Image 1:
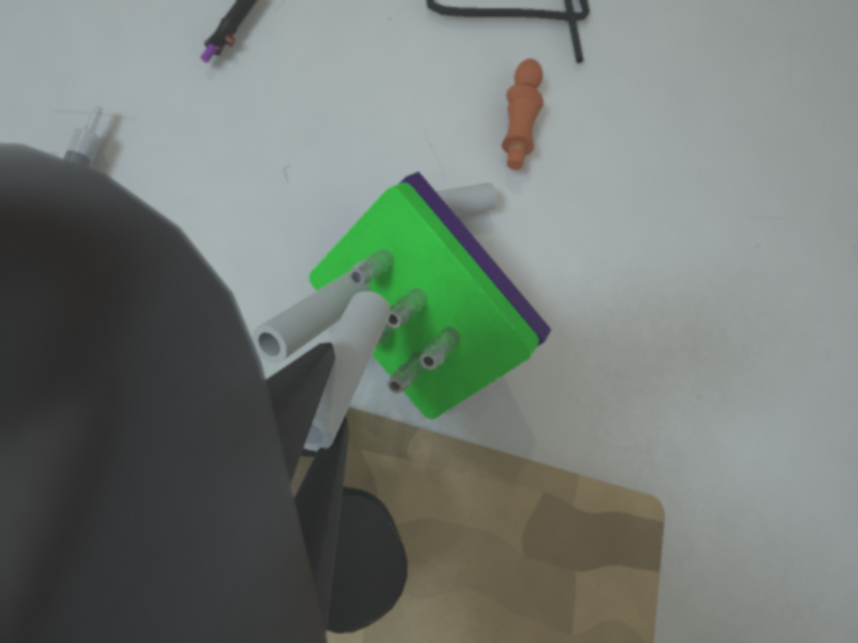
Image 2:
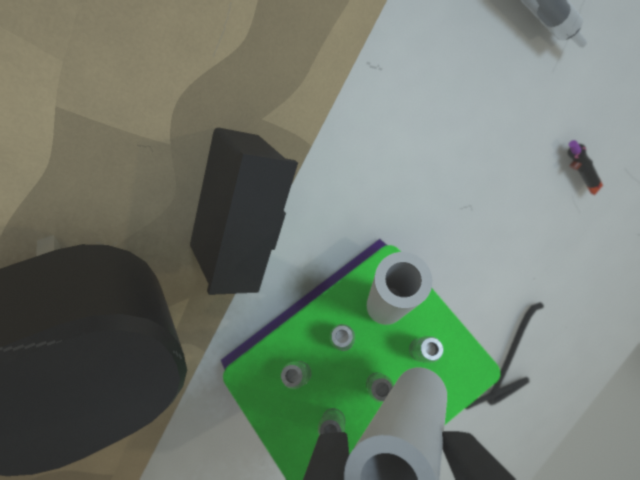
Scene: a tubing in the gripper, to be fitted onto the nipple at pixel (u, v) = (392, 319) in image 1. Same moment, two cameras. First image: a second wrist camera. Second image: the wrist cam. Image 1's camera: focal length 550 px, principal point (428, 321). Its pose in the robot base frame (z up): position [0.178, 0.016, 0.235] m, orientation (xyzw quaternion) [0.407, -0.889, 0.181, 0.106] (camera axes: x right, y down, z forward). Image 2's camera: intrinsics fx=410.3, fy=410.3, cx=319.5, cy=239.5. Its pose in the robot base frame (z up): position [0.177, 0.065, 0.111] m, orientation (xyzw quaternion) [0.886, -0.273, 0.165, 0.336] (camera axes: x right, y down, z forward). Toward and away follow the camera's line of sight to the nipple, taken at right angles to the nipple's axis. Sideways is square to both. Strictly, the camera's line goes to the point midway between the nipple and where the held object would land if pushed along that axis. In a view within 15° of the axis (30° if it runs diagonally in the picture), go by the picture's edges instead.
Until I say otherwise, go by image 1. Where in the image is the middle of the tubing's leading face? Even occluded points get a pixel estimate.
(370, 307)
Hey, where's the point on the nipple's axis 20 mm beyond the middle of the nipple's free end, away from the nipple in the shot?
(363, 343)
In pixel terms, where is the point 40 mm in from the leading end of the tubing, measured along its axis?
(326, 395)
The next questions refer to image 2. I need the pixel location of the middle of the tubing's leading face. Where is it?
(420, 393)
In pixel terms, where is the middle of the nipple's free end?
(382, 389)
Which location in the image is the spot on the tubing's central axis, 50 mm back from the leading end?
(393, 473)
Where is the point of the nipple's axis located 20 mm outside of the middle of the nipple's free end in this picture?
(387, 395)
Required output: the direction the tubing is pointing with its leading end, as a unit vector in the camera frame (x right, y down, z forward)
[0.32, 0.10, 0.94]
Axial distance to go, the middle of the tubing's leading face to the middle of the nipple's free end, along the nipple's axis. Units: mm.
12 mm
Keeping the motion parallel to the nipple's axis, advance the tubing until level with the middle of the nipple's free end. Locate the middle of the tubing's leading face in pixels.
(414, 389)
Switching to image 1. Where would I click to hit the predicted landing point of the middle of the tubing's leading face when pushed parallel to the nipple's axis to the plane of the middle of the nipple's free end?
(388, 294)
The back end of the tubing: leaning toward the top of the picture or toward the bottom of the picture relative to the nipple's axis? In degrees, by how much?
Down, 17°
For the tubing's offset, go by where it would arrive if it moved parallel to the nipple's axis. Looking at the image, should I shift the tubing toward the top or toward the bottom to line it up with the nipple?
Shift it toward the bottom of the image.
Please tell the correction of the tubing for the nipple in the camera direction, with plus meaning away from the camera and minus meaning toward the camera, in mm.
+5 mm
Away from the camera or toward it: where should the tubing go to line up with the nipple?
Away from it
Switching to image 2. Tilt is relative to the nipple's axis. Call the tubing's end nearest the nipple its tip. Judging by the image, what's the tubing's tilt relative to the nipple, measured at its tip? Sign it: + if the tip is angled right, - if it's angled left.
14°
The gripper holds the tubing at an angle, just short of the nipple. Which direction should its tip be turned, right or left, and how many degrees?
Left, 14 degrees
